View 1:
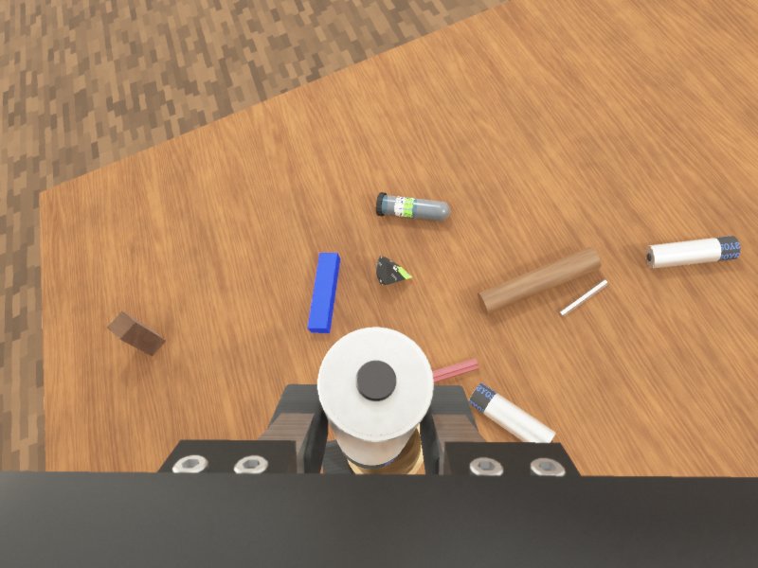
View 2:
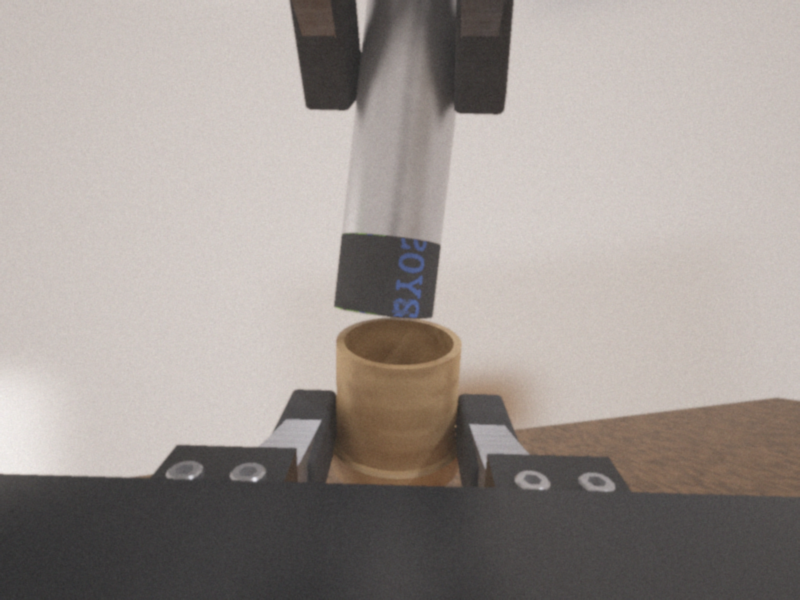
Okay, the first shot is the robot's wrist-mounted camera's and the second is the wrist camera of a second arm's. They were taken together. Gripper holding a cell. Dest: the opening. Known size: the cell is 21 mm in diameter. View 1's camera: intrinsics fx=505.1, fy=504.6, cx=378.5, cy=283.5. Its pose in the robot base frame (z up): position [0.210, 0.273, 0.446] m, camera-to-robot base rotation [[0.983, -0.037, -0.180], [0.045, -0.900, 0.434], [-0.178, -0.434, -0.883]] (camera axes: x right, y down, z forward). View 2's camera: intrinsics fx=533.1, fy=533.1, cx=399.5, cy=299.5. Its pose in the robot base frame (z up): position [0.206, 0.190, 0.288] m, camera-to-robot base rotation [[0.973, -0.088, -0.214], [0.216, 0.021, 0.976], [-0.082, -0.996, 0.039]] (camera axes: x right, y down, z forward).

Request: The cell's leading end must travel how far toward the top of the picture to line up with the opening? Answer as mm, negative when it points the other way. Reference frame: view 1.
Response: -4.3

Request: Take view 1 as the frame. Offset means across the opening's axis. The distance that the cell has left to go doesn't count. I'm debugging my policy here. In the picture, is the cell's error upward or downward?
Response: Upward

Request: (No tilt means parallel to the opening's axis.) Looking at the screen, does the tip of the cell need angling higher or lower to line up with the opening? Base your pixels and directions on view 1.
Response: Higher

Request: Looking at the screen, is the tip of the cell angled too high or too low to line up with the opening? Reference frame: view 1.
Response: Too low

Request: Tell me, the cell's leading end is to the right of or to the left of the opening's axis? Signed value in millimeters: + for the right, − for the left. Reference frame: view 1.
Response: -4.4

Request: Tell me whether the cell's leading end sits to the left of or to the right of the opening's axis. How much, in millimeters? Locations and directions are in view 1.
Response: left, 4.4 mm

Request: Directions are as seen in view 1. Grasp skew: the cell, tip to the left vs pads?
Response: yes

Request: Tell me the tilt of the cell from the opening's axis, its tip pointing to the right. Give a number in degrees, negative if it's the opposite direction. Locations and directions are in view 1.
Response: -1

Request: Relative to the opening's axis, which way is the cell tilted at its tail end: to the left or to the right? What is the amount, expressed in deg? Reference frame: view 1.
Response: right, 1°
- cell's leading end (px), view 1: [371, 432]
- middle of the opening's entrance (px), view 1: [385, 444]
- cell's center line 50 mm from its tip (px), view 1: [374, 402]
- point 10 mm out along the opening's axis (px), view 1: [385, 452]
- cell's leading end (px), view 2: [383, 313]
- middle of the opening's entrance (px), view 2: [399, 340]
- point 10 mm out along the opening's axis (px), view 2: [400, 294]
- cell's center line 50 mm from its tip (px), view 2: [410, 74]
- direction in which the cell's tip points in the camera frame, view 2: [-0.11, 0.99, 0.04]
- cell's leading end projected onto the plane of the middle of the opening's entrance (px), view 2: [382, 330]
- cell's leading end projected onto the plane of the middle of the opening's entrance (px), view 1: [371, 430]
